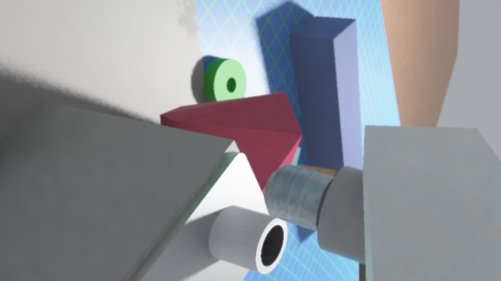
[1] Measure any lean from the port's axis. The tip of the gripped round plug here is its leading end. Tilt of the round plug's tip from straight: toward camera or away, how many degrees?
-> Toward, 3°

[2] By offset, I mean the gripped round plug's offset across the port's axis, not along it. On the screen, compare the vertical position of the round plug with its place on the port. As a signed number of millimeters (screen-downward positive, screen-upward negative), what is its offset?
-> -12.8 mm

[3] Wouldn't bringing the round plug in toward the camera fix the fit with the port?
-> No

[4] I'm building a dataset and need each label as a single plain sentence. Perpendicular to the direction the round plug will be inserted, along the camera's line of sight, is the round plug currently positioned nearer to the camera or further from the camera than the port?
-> It is positioned nearer to the camera.

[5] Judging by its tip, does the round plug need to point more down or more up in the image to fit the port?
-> down
